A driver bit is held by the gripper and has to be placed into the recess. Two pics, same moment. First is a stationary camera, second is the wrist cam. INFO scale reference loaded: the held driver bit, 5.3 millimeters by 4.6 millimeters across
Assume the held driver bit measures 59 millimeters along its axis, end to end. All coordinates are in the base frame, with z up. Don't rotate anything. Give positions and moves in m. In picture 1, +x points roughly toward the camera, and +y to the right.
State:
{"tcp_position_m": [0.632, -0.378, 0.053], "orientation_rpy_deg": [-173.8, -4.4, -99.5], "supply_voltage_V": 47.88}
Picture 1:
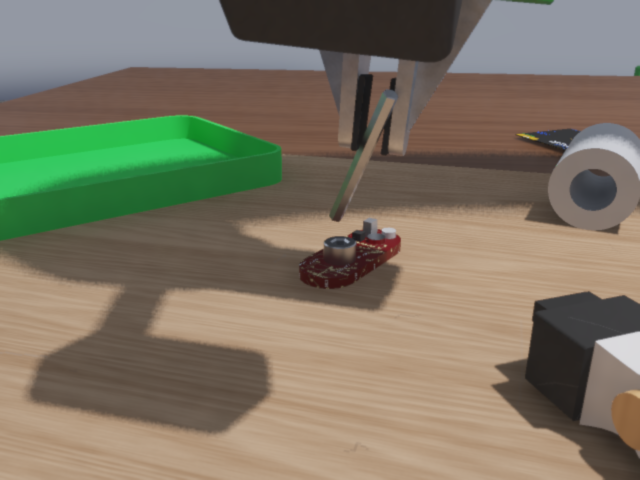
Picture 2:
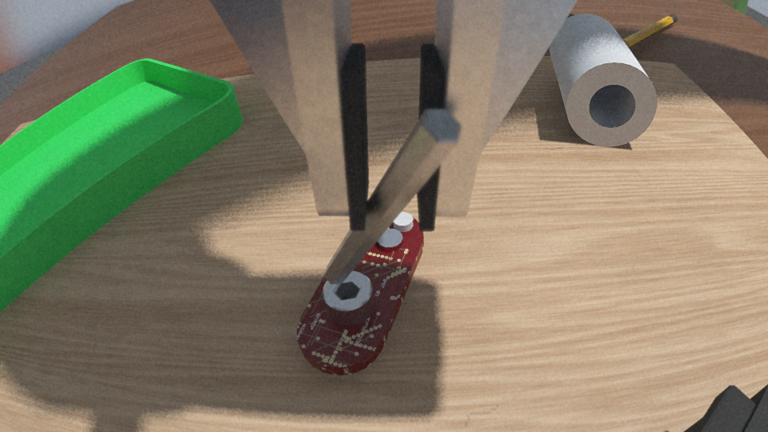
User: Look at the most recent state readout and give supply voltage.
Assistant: 47.88 V
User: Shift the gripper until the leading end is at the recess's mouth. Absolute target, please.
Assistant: [0.628, -0.376, 0.042]
